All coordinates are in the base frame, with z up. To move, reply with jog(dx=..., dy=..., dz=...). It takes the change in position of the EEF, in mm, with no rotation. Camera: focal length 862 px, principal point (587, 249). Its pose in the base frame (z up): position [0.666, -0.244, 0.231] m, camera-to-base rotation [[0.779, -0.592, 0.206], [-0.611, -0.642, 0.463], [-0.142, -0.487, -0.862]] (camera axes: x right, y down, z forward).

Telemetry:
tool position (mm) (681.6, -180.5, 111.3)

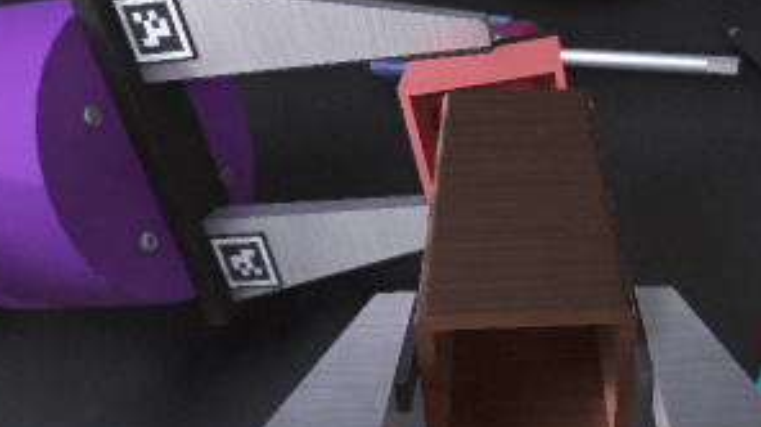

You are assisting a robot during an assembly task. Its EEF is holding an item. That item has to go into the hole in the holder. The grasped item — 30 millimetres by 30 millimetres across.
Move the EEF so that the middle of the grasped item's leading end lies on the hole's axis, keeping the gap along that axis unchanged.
jog(dx=-5.2, dy=2.0, dz=-1.2)
